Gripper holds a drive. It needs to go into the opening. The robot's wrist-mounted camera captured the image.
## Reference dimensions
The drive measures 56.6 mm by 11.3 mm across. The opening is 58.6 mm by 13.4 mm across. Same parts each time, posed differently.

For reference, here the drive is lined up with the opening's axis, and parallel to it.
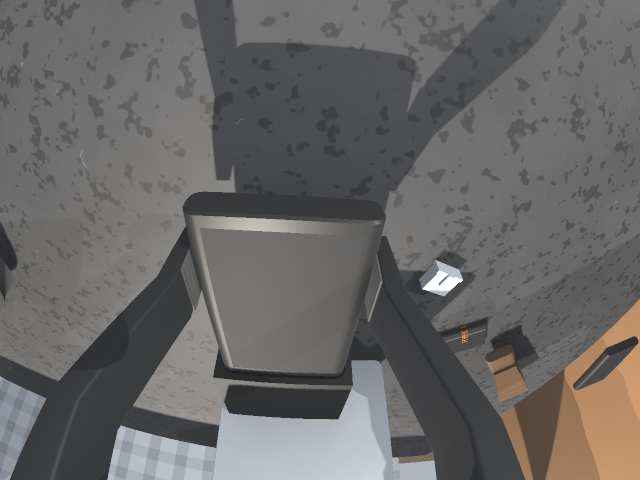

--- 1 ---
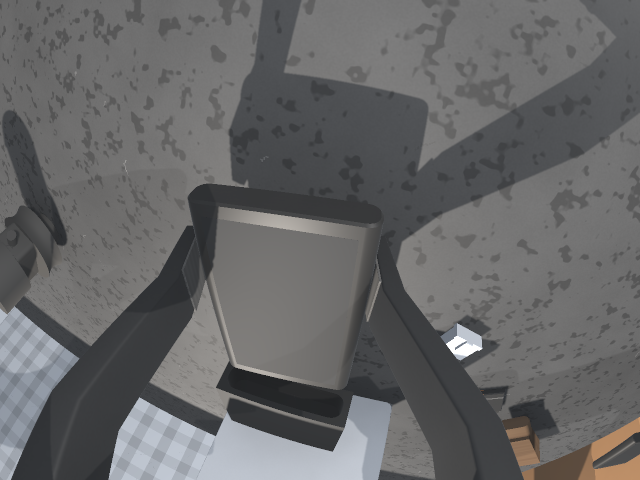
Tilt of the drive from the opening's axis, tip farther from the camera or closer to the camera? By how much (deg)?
closer, 2 degrees

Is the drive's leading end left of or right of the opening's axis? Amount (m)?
right, 0.0020 m

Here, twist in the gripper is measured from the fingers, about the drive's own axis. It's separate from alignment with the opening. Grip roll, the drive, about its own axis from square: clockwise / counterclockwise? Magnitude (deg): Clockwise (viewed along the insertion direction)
clockwise, 12 degrees

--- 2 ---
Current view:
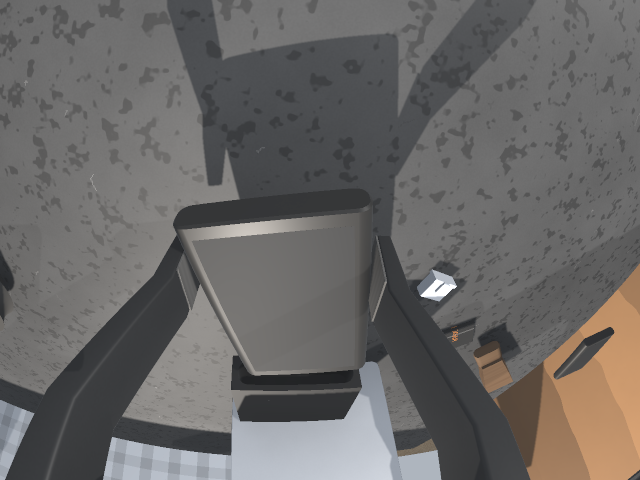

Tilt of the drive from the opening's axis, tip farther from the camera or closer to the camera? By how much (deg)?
farther, 2 degrees

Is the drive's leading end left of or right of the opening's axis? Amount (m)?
right, 0.0036 m

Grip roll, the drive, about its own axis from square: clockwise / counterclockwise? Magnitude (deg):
counterclockwise, 2 degrees

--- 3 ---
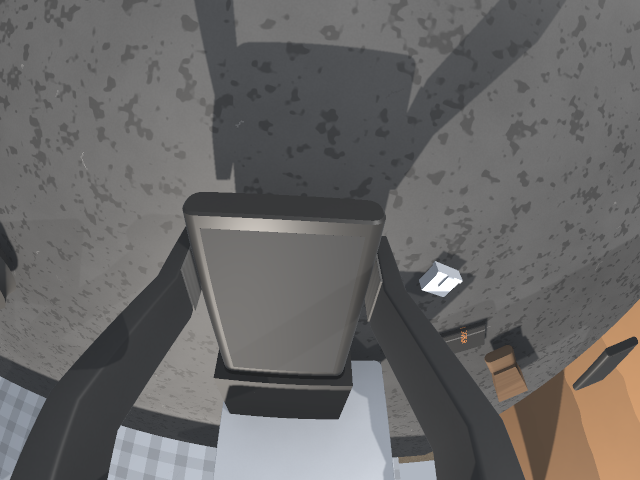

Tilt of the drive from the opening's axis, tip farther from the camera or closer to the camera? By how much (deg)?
0 degrees

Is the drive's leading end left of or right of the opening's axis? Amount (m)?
0.0000 m

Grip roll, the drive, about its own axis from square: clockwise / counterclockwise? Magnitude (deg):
0 degrees

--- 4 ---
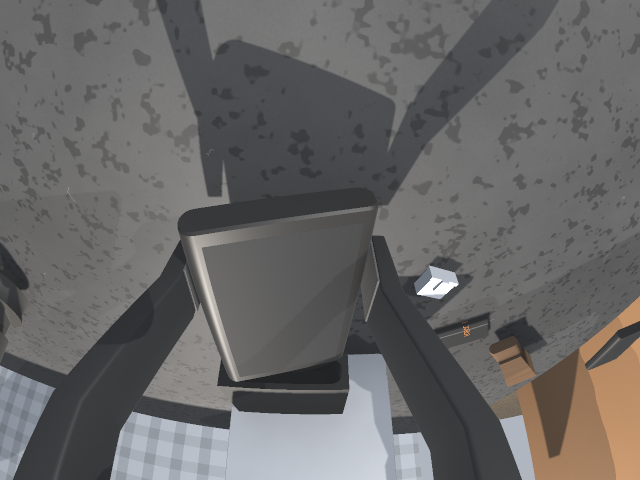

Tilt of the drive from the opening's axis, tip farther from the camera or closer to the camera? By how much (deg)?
closer, 3 degrees

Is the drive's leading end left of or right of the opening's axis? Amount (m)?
right, 0.0025 m

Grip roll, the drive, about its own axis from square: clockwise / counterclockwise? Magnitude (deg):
counterclockwise, 17 degrees

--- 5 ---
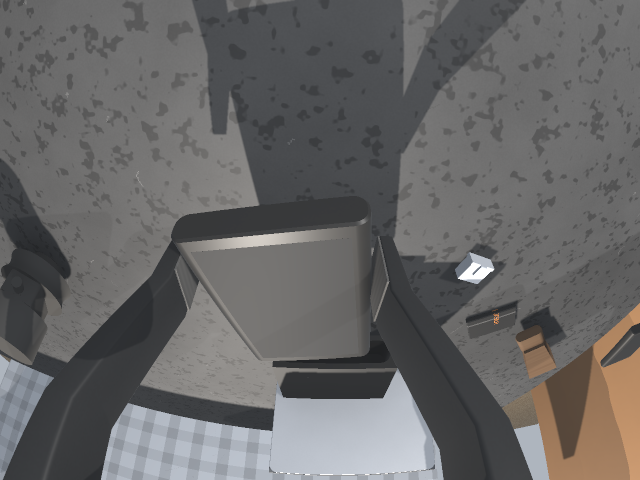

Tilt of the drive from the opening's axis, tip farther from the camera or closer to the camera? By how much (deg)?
farther, 4 degrees

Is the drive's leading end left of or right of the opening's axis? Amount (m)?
left, 0.0121 m

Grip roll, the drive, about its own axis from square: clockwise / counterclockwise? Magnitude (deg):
counterclockwise, 1 degree

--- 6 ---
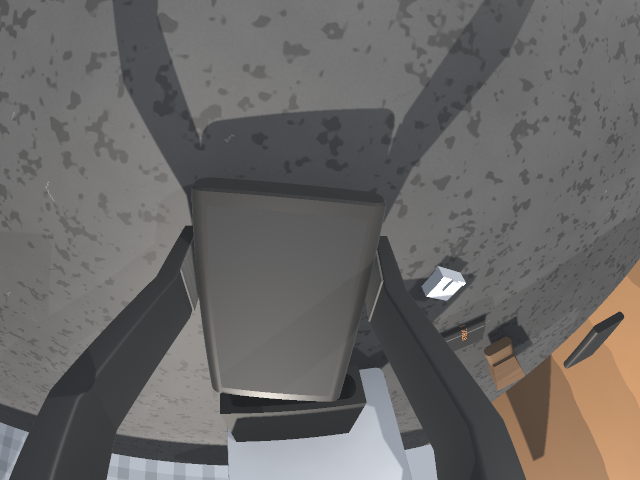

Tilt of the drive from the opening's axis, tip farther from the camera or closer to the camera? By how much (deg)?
closer, 13 degrees

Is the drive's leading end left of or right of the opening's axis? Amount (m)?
left, 0.0073 m

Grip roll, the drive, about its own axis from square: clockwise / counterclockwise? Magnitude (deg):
0 degrees

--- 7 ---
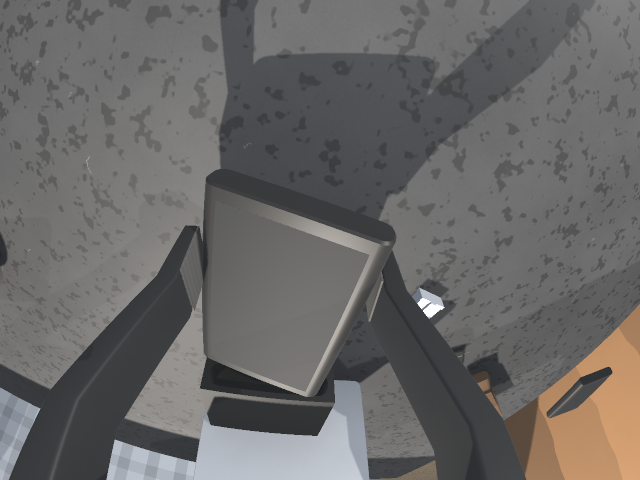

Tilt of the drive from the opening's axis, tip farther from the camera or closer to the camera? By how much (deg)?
0 degrees

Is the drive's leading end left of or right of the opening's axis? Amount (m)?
left, 0.0044 m

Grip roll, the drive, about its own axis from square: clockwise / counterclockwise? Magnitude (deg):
clockwise, 15 degrees
